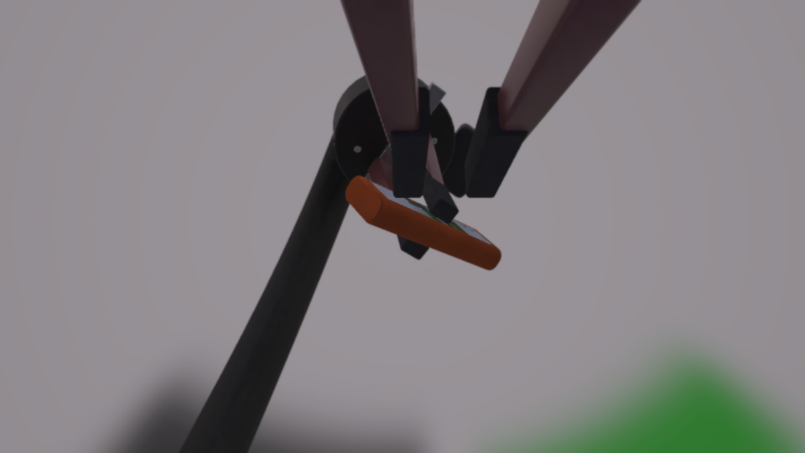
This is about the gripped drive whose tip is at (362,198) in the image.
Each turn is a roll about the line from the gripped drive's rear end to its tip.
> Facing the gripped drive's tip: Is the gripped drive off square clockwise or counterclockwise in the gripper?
counterclockwise
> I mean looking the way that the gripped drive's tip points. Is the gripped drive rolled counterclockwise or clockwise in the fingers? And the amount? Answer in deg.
clockwise, 8°
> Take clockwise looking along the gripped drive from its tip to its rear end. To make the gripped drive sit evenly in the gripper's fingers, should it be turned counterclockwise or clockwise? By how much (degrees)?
clockwise, 8°
